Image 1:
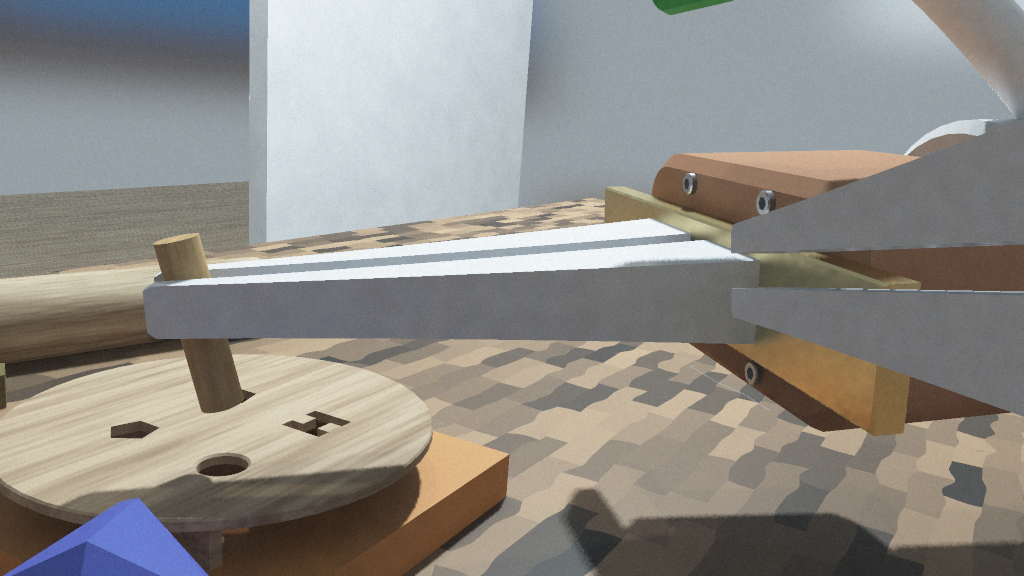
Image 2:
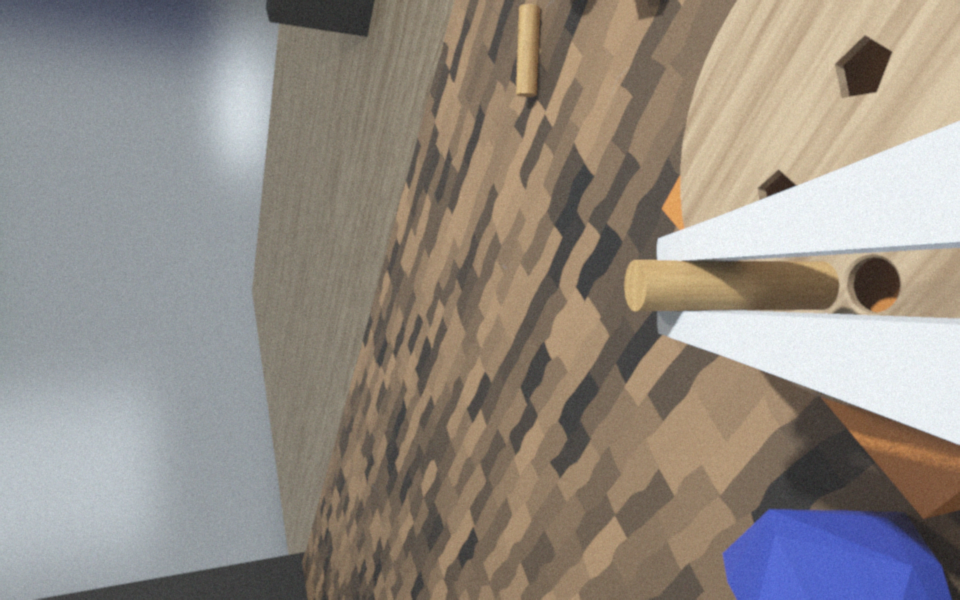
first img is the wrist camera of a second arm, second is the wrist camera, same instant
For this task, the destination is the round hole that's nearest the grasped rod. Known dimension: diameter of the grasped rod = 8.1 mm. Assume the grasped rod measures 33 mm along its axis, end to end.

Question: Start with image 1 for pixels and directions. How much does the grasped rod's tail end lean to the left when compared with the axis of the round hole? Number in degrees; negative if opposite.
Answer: 13.7
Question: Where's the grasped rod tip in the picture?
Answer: [222, 404]
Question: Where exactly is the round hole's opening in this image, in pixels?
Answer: [222, 464]
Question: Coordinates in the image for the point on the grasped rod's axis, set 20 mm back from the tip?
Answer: [195, 307]
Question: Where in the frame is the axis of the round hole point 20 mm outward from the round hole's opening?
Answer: [221, 367]
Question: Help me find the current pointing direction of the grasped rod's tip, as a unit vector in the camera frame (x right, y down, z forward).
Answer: [0.17, 0.95, 0.26]
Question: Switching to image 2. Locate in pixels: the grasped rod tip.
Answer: [821, 285]
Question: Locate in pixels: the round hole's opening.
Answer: [870, 285]
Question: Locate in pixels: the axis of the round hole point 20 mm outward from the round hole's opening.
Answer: [789, 286]
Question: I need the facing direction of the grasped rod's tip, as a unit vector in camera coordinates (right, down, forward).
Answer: [0.98, 0.00, 0.20]
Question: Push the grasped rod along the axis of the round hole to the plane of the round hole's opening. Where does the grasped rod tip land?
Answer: [871, 285]
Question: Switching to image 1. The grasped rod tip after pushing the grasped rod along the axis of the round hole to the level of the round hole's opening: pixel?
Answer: [223, 464]
